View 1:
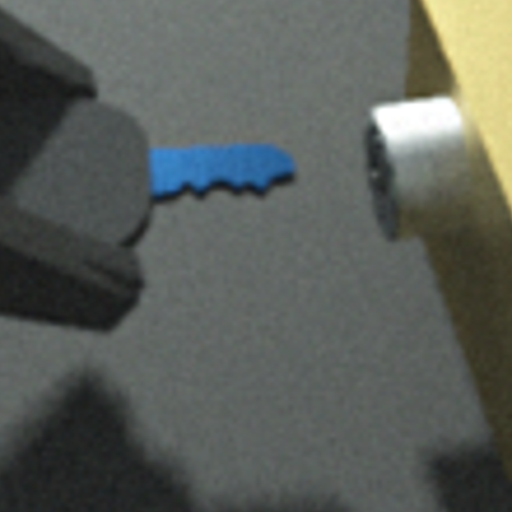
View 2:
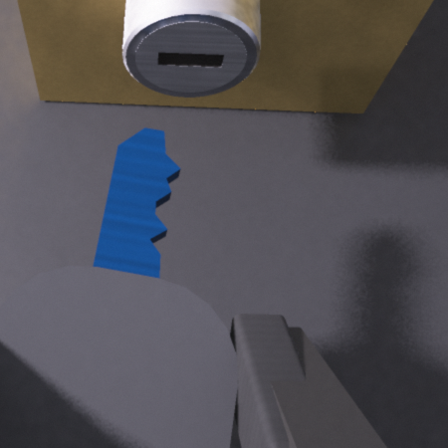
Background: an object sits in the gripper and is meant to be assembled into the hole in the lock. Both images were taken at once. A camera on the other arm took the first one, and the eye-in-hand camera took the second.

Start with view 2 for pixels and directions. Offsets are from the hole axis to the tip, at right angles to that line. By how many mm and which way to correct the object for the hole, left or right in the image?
4 mm right

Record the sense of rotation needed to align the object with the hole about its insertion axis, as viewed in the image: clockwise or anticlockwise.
anticlockwise

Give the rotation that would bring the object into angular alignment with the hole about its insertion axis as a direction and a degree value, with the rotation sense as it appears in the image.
anticlockwise 2 deg

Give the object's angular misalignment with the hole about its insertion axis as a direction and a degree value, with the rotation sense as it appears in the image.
clockwise 2 deg

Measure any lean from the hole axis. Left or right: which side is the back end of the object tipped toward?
Left

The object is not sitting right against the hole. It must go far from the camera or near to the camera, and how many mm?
Near to the camera, by 1 mm.

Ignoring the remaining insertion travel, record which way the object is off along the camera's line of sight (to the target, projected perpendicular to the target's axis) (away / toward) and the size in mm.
Away, 1 mm
